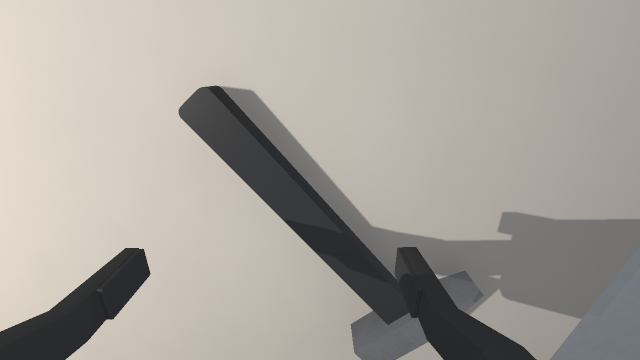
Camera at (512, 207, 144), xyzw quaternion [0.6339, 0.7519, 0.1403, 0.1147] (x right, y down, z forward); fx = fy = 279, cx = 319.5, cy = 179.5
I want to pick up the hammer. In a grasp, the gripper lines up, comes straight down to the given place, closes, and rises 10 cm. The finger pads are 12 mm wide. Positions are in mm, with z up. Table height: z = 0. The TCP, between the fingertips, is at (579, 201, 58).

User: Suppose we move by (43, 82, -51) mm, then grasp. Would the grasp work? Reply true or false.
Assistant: true

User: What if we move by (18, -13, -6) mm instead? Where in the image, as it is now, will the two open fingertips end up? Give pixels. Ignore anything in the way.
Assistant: (125, 282) and (348, 281)

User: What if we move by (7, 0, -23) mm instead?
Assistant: (177, 241) and (378, 240)
